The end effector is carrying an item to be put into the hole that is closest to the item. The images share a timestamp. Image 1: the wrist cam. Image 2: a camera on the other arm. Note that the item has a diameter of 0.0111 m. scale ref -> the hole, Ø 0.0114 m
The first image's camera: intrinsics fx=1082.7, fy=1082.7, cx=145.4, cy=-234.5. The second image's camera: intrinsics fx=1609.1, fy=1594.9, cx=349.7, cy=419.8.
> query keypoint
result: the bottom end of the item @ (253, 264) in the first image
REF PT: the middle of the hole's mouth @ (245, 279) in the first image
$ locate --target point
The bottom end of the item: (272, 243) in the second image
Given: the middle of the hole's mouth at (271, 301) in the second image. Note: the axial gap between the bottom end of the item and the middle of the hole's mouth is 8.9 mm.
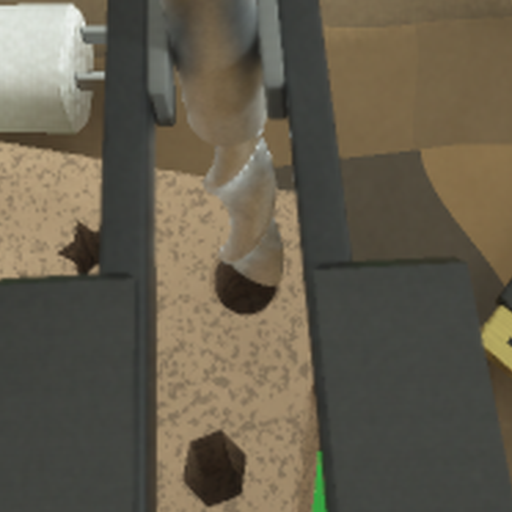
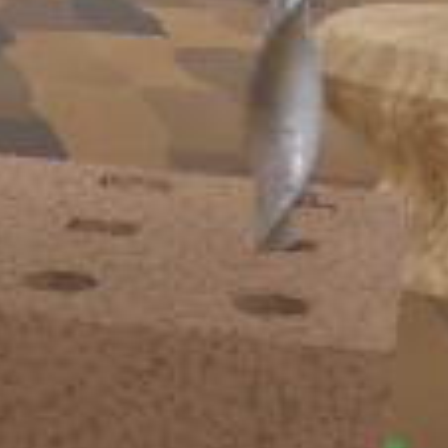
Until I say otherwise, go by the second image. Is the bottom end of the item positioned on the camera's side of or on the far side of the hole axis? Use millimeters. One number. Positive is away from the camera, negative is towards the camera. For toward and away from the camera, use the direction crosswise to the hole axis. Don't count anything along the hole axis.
-2.0
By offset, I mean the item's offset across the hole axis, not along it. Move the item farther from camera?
Yes
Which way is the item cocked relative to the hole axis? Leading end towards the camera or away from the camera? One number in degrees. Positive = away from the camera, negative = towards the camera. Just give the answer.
0
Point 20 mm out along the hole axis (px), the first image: (236, 235)
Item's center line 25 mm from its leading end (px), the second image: (285, 59)
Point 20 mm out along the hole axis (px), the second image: (280, 160)
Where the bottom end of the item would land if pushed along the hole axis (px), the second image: (268, 305)
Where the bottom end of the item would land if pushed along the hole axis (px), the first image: (256, 282)
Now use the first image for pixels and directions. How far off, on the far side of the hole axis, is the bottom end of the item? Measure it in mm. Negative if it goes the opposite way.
-0.9
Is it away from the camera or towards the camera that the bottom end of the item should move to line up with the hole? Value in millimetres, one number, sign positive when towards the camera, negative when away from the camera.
-0.9
